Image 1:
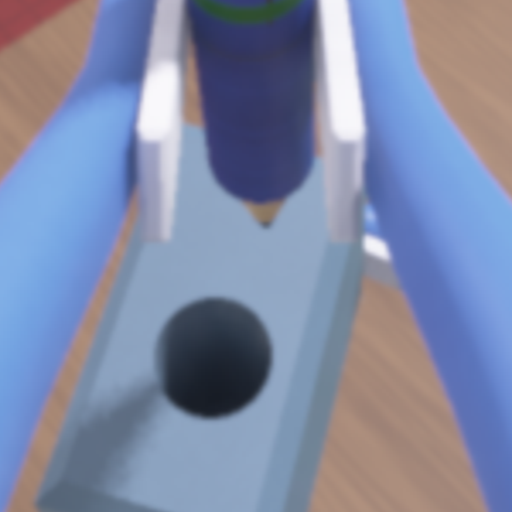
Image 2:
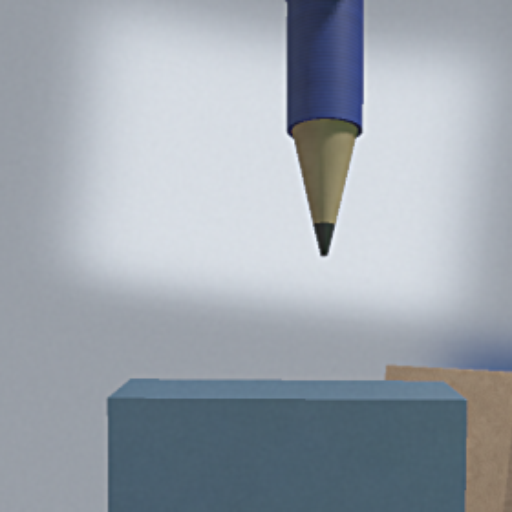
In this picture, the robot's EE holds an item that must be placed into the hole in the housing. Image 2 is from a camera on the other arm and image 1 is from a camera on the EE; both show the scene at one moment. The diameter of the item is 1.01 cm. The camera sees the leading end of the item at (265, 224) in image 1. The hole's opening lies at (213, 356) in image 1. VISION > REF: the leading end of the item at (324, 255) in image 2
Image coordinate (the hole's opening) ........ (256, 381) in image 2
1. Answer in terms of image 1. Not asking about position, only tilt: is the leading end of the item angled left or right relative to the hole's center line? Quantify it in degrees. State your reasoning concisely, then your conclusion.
Leading end at (265, 224)
30 mm back along its center line: (256, 79)
If it were straight, that would be at (255, 78)
The difference has a component of 0.7 px right
At about 11.68 px/mm, that's 0.7 / 11.68 = 0.1 mm
Its rear end leans asin(0.1 / 30) = 0° that way
Answer: 0°
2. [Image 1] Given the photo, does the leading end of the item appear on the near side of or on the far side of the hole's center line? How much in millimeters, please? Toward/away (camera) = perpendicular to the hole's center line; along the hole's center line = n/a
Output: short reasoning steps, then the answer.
Image 1: leading end at (265, 224), hole at (213, 356)
Image 2: leading end at (324, 255), hole at (256, 381)
Let g be the gap along the axis, d the offset away from image 1's camera, and s the offset to the right in image 1
s ≈ 7.1 mm
In image 1 it looks 11.2 mm out along the axis: 0.33 g + 0.94 d - 0.06 s = 11.2
In image 2 it looks 16.7 mm out along the axis: 1.0 g - 0.01 d + 0.02 s = 16.7
Solving: g = 16.6 mm, d = 6.5 mm
Answer: 6.5 mm to the far side
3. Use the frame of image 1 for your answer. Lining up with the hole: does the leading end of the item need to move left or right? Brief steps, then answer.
Leading end at (265, 224), hole at (213, 356)
Gap along the axis ≈ 16.6 mm
Pushed straight in, it lands at (270, 286)
Its miss has a component of 65.0 px right
Scale that way ≈ 9.16 px/mm
Offset = 65.0 / 9.16 = 7.1 mm
Answer: left
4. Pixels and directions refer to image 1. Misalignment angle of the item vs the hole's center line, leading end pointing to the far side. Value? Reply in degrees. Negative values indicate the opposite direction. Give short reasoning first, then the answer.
If it were straight, the item would be seen about 24° from end-on
It's seen about 23° from end-on
Its rear end leans 24 - 23 = 1° to the near side, so its leading end points to the far side
Answer: +1
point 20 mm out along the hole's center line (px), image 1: (201, 285)
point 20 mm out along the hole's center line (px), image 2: (256, 235)
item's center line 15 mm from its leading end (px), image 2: (324, 140)
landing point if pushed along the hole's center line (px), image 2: (323, 381)
